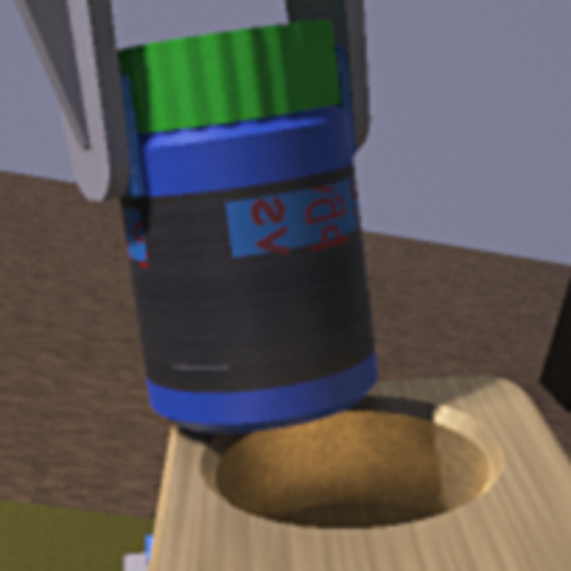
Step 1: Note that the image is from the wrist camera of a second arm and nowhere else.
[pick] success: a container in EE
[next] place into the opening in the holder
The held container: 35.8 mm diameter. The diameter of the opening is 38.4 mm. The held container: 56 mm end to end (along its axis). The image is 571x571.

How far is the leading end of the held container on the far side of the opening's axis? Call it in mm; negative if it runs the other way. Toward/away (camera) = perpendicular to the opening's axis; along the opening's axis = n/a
17.2
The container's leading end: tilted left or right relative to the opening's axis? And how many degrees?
3 degrees right
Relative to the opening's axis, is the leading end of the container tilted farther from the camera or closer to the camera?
Closer
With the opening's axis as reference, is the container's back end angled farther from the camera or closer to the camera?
Farther
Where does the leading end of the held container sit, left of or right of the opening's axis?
Left
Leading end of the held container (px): [265, 398]
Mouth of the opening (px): [348, 453]
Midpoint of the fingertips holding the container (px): [229, 175]
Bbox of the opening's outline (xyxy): [214, 400, 488, 521]
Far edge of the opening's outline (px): [340, 400]
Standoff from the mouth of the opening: 2.0 mm
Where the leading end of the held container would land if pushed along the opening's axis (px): [266, 409]
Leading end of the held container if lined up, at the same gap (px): [347, 440]
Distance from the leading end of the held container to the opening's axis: 20.8 mm
